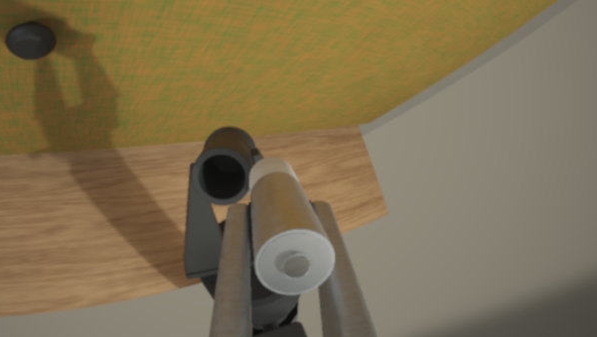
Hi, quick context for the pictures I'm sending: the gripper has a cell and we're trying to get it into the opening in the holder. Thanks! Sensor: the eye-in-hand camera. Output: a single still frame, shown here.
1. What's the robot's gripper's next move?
Swing the cell's back end 2° to the left, pivoting on its leading end. Shift the cell 20.2 mm to the left and 1.8 mm further from the camera. Then guide it straight in.
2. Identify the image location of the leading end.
x=271, y=178
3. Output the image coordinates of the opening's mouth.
x=221, y=177
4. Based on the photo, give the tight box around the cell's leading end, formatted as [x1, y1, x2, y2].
[249, 156, 294, 199]
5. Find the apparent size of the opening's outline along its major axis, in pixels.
48 px
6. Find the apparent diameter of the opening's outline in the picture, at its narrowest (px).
45 px
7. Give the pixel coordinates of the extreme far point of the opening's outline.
x=220, y=199
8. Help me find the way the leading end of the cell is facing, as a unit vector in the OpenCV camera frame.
[-0.02, -0.09, 1.00]
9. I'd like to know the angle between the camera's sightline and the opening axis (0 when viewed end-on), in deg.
19°
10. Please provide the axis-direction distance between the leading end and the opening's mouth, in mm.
1.0 mm
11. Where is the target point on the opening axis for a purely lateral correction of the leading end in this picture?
x=221, y=178
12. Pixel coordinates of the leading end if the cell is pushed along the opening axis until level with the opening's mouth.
x=271, y=177
